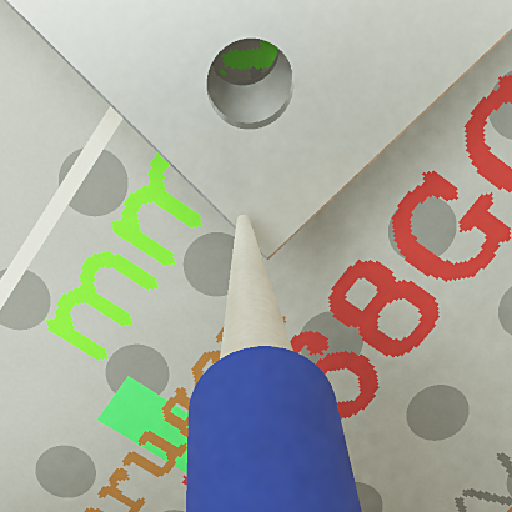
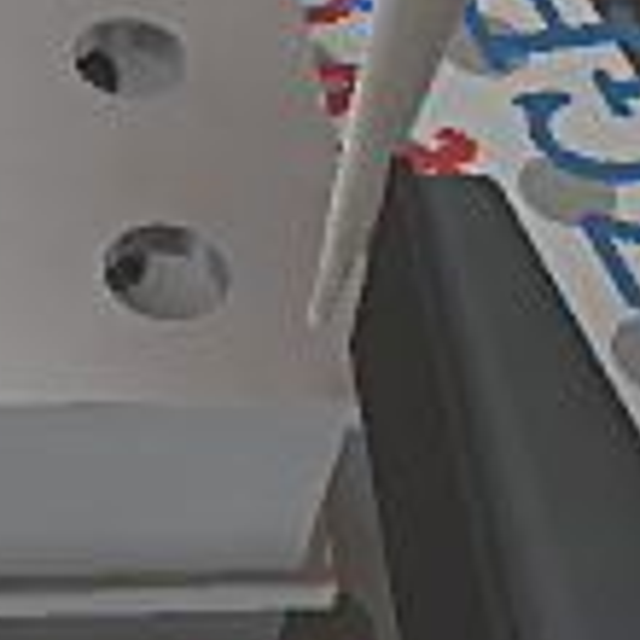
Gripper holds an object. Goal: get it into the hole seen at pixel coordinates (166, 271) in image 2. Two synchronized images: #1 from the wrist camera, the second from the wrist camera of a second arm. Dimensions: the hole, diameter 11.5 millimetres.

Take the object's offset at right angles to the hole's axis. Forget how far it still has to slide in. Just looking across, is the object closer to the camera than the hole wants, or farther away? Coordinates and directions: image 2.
closer
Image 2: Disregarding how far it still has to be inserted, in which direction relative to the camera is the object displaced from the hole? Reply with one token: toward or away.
toward
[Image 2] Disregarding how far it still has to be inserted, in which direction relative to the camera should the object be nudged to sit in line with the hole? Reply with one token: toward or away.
away
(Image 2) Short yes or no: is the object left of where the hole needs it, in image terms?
No
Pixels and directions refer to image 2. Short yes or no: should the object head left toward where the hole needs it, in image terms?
Yes
